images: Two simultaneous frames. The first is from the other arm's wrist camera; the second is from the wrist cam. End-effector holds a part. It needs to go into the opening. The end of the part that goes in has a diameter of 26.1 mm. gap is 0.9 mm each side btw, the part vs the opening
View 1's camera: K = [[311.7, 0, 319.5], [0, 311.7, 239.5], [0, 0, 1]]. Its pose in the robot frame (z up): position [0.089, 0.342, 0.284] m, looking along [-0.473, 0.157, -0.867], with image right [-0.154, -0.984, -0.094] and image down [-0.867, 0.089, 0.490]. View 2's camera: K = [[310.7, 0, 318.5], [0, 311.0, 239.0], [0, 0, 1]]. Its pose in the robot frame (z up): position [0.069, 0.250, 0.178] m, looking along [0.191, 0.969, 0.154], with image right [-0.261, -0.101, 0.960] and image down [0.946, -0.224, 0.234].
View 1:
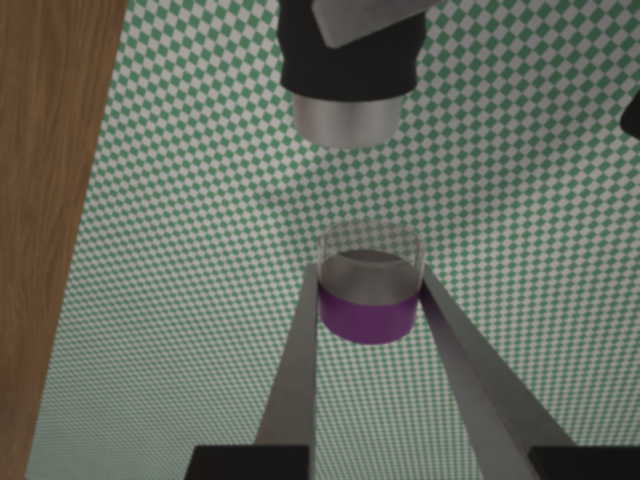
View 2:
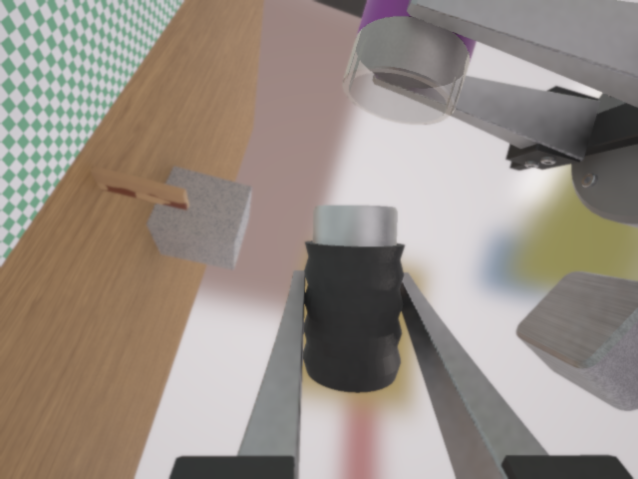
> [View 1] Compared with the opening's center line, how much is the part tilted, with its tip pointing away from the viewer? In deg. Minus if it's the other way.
16

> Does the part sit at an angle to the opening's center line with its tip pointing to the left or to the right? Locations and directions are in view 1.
left

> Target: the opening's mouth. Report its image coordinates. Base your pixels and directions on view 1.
(371, 238)

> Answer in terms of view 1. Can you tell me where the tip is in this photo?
(345, 127)

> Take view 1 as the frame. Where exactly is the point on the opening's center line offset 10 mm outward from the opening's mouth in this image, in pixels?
(373, 206)

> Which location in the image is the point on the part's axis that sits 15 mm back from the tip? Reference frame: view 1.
(348, 60)

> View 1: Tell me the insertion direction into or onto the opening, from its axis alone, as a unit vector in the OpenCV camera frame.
[0.01, 0.89, 0.45]

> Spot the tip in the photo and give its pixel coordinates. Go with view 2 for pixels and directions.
(355, 207)

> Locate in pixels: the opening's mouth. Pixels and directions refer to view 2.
(396, 100)

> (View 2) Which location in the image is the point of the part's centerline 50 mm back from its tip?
(350, 363)

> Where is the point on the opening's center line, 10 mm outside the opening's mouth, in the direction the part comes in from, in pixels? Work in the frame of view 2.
(385, 135)

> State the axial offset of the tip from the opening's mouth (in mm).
31.1 mm

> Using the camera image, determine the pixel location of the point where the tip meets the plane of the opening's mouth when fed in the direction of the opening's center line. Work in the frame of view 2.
(385, 110)

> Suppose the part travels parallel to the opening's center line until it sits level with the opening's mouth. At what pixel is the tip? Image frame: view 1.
(342, 237)
